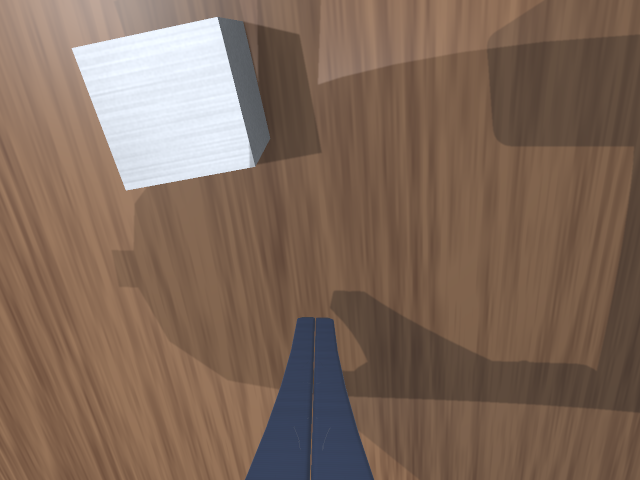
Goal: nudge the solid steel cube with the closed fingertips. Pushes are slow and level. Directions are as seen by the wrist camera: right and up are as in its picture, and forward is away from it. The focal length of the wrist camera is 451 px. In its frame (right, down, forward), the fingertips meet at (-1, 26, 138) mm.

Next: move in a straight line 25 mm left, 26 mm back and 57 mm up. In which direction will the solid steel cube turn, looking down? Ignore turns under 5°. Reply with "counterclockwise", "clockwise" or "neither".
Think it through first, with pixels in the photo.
The push goes from (315, 324) to (213, 113).
In the photo, it goes mostly up.
The center of mass is at (187, 100). Projected to the push's height, it's at (182, 103).
The push's line passes right of the center of mass.
Pushing up, right of the center of mass, turns it counterclockwise.
Answer: counterclockwise
